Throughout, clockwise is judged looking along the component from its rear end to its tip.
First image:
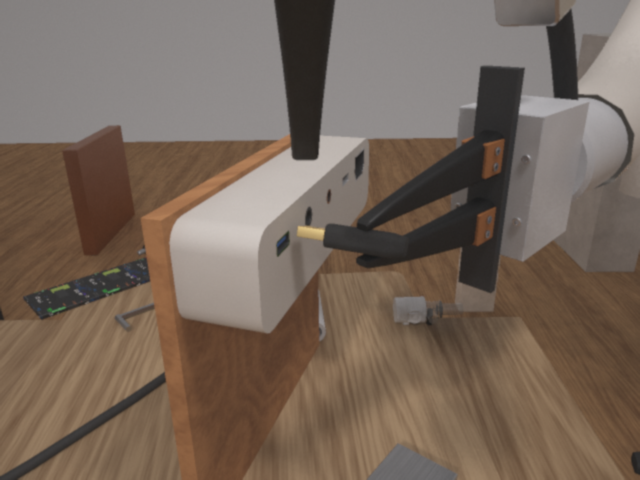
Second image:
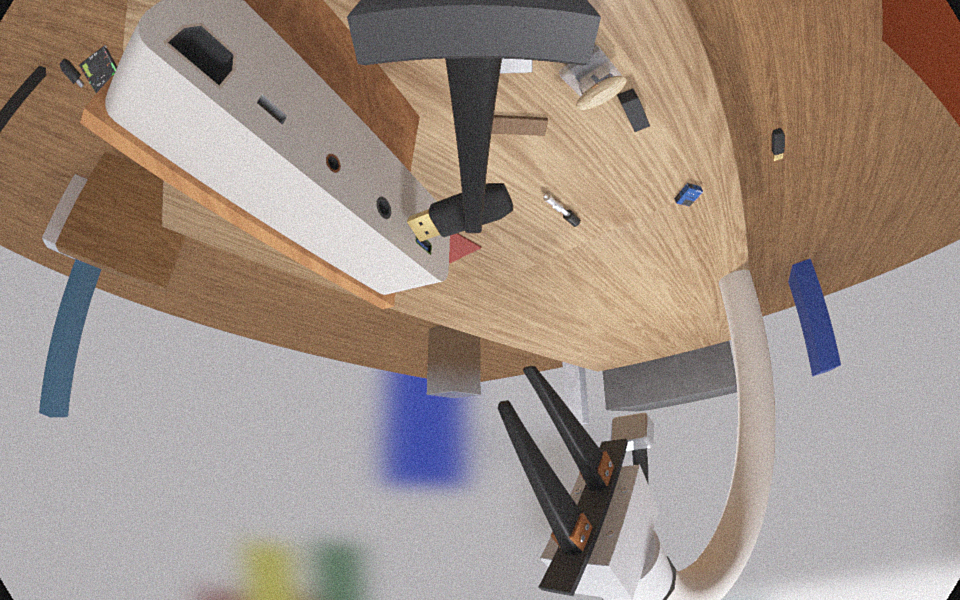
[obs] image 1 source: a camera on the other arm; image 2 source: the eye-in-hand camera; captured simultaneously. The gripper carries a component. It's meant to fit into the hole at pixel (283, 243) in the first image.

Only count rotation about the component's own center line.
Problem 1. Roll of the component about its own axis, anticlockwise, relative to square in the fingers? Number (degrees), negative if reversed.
-21

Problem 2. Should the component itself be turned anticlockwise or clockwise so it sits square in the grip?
anticlockwise
